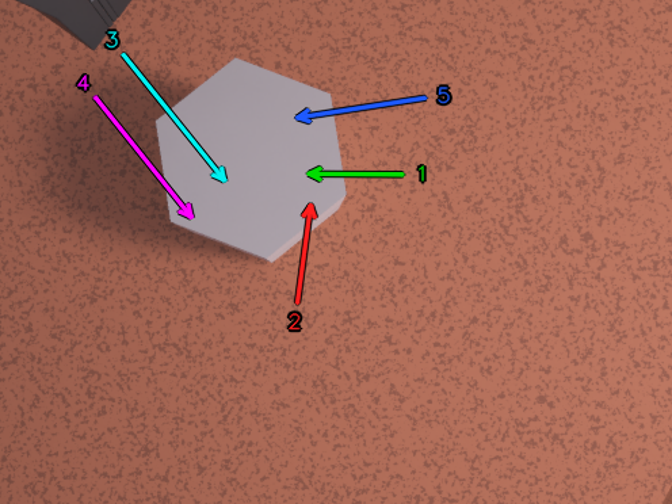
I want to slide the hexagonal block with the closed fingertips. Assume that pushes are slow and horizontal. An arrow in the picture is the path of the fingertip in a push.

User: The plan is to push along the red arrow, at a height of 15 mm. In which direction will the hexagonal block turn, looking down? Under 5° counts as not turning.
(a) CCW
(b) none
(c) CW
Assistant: a
